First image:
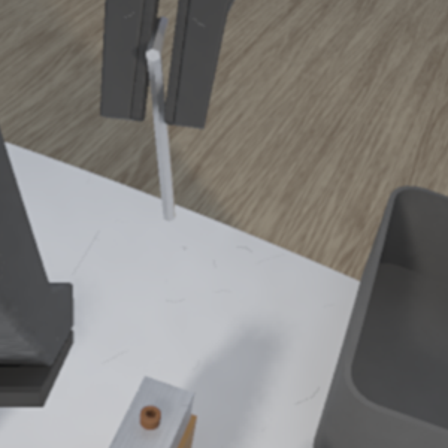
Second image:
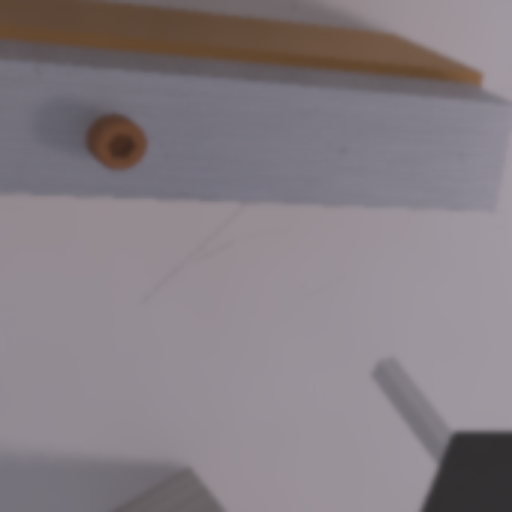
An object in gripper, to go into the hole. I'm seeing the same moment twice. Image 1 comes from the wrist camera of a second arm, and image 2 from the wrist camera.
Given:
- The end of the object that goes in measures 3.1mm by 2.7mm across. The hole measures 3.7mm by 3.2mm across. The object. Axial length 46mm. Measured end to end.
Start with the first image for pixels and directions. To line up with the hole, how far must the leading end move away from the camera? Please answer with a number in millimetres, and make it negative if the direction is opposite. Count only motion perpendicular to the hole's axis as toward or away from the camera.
0.0

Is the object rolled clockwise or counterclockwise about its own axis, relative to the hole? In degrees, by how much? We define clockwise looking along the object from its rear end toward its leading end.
Hard to tell from this view: somewhere between 0° and 33° counterclockwise. A closer look or another angle would help.

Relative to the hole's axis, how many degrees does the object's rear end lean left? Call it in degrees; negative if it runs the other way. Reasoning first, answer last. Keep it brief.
Leading end at [169, 218]
30 mm back along its center line: [159, 111]
If it were straight, that would be at [179, 116]
The difference has a component of 19.8 px left
At about 4.64 px/mm, that's 19.8 / 4.64 = 4.3 mm
Its rear end leans asin(4.3 / 30) = 8° that way, so its leading end points right
Final answer: 8

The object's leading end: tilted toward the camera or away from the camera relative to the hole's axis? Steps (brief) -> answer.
Leading end at [169, 218]
30 mm back along its center line: [159, 111]
If it were straight, that would be at [179, 116]
The difference has a component of 4.3 px away from the camera
At about 2.55 px/mm, that's 4.3 / 2.55 = 1.7 mm
Its rear end leans asin(1.7 / 30) = 3° that way, so its leading end points toward the camera
Final answer: toward

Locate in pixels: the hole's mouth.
[150, 413]

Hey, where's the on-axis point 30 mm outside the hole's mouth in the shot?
[156, 356]

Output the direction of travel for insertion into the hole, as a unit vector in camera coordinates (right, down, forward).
[-0.04, 0.56, 0.83]

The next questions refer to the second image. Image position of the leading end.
[385, 370]

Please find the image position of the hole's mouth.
[121, 146]

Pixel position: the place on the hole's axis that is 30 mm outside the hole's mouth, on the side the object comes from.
[194, 208]

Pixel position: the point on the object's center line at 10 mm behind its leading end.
[428, 427]

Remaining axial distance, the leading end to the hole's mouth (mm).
84.1 mm

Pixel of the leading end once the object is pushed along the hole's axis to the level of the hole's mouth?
[122, 146]

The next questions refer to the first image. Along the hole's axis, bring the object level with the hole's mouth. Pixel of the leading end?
[150, 413]
